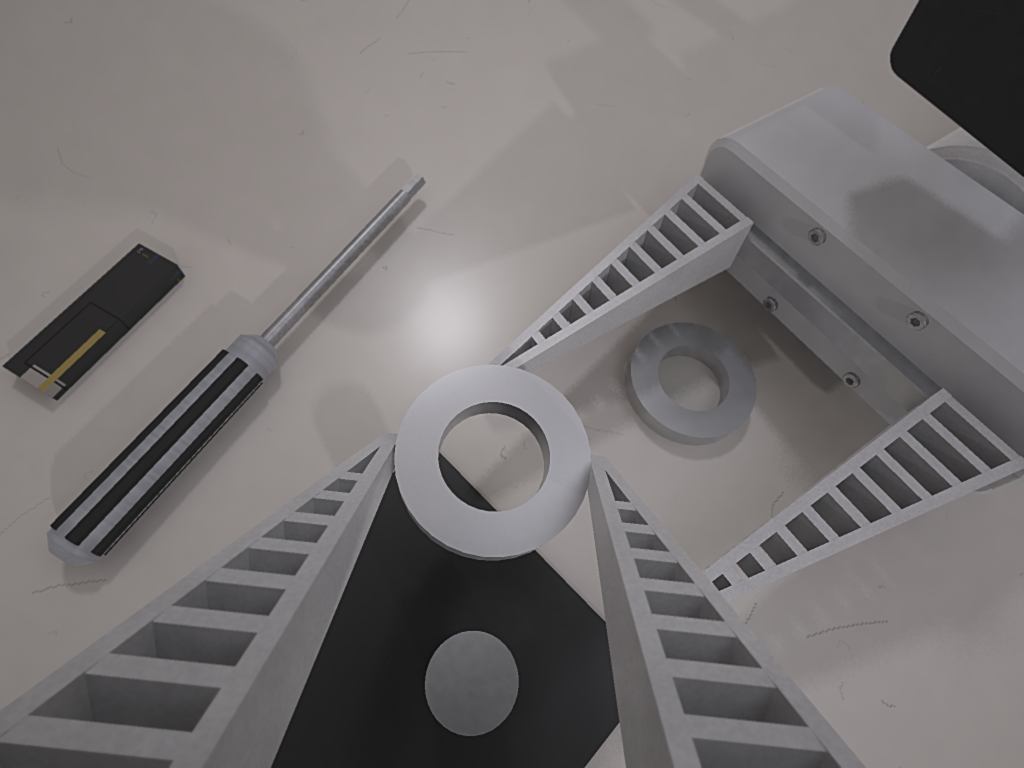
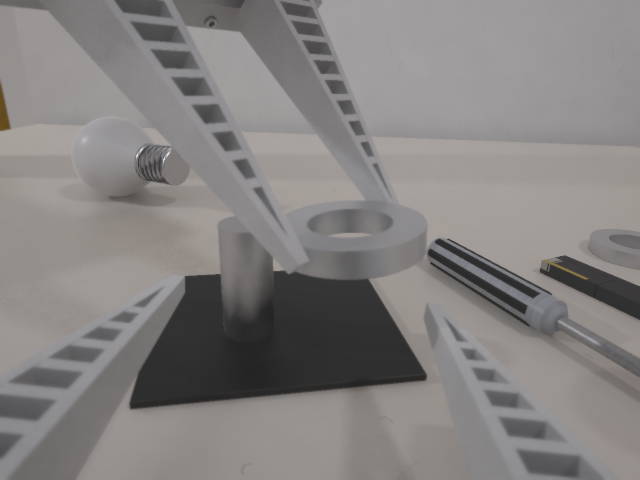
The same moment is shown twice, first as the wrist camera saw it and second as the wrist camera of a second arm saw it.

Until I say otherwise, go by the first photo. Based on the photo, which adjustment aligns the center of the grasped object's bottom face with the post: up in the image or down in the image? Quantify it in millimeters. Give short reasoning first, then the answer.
Leading end at (491, 463), post at (472, 681)
Gap along the axis ≈ 3.0 mm
Pushed straight on, it lands at (490, 467)
Its miss has a component of 212.9 px up in the image
Scale that way ≈ 4.83 px/mm
Offset = 212.9 / 4.83 = 44.1 mm
Answer: down, 44.1 mm
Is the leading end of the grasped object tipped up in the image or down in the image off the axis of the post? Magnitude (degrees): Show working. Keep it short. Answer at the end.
Leading end at (491, 463)
10 mm back along its center line: (495, 452)
If it were straight, that would be at (493, 449)
The difference has a component of 2.5 px down in the image
At about 4.52 px/mm, that's 2.5 / 4.52 = 0.6 mm
Its rear end leans asin(0.6 / 10) = 3° that way, so its leading end points up in the image
Answer: up, 3 deg
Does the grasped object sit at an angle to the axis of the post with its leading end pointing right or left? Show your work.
Leading end at (491, 463)
10 mm back along its center line: (495, 452)
If it were straight, that would be at (493, 449)
The difference has a component of 2.0 px right
At about 4.73 px/mm, that's 2.0 / 4.73 = 0.4 mm
Its rear end leans asin(0.4 / 10) = 2° that way, so its leading end points left
Answer: left
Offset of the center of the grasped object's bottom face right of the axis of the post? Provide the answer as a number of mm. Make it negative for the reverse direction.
3.0
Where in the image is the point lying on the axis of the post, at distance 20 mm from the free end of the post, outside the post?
(474, 686)
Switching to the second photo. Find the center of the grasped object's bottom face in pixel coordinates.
(350, 247)
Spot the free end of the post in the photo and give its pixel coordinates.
(245, 223)
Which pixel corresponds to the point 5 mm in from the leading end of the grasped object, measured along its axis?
(350, 231)
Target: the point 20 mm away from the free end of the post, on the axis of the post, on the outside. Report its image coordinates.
(243, 165)
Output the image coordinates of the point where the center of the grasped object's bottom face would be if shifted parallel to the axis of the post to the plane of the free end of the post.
(350, 257)
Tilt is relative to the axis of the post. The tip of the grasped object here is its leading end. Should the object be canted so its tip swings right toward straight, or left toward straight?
Left
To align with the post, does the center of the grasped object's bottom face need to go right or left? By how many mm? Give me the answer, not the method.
left, 32.6 mm
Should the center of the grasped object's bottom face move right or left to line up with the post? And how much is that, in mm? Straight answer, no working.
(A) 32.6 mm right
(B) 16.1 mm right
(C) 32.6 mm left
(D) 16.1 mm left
C
